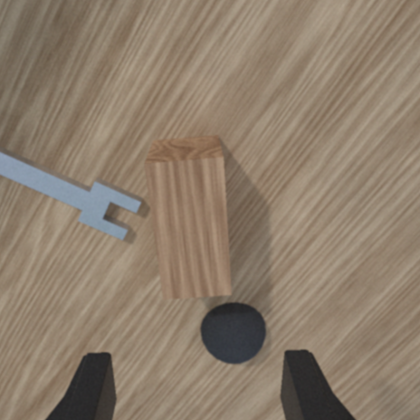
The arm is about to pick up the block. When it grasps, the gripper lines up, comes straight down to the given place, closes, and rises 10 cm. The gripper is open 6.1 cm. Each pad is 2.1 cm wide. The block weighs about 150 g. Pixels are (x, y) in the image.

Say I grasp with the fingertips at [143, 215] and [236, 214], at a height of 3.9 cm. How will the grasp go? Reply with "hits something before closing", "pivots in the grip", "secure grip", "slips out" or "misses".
secure grip
